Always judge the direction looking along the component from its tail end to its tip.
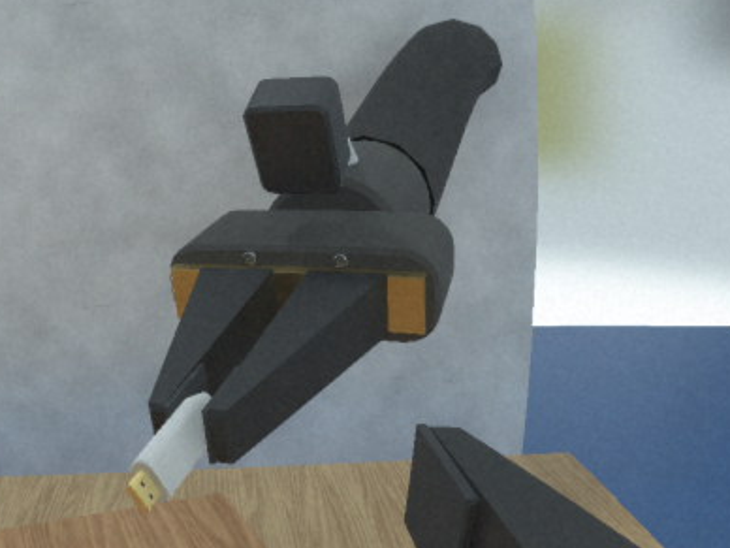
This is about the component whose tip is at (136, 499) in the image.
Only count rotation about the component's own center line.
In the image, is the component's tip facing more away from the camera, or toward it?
toward
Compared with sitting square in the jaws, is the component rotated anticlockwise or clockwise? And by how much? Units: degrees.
clockwise, 27.4°
